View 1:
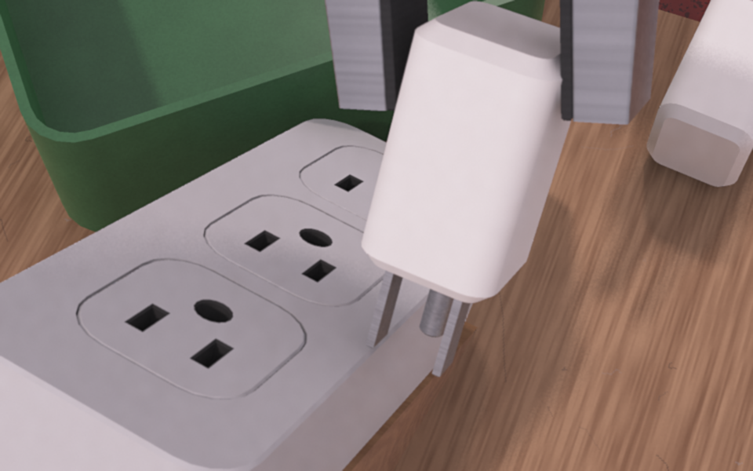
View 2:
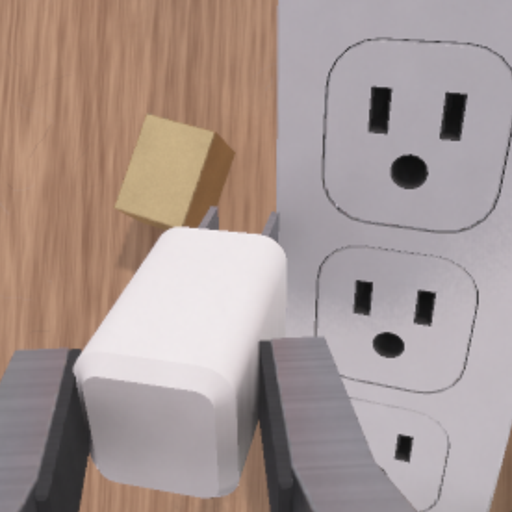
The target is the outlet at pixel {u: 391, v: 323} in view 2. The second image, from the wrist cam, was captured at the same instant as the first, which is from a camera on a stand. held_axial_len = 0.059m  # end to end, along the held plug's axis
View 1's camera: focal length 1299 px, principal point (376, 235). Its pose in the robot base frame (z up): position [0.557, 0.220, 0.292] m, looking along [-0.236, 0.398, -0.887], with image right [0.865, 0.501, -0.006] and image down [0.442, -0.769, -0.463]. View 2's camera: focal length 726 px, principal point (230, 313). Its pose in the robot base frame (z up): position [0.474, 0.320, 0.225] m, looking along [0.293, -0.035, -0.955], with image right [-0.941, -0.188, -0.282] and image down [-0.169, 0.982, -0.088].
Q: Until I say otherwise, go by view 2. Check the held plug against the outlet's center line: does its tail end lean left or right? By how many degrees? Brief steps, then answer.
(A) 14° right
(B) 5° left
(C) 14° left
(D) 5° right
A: Tip at (245, 243)
50 mm back along its center line: (171, 399)
If it were straight, that would be at (143, 393)
The difference has a component of 28.1 px right
At about 6.34 px/mm, that's 28.1 / 6.34 = 4.4 mm
Its tail end leans asin(4.4 / 50) = 5° that way, so its tip points left
Answer: D
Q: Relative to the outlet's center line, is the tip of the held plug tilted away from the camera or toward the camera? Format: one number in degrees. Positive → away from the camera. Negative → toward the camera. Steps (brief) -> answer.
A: Tip at (245, 243)
50 mm back along its center line: (171, 399)
If it were straight, that would be at (143, 393)
The difference has a component of 6.0 px toward the camera
At about 4.36 px/mm, that's 6.0 / 4.36 = 1.4 mm
Its tail end leans asin(1.4 / 50) = 2° that way, so its tip points away from the camera
Answer: 2
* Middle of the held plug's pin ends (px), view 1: (419, 344)
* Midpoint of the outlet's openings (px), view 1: (302, 247)
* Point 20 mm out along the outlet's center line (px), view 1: (333, 157)
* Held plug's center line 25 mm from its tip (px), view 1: (455, 219)
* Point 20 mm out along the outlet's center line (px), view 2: (373, 381)
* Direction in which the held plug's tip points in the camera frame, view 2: [0.25, -0.56, 0.79]
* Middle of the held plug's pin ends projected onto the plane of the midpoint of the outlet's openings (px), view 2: (248, 239)
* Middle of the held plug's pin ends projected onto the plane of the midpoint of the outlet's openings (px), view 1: (415, 352)
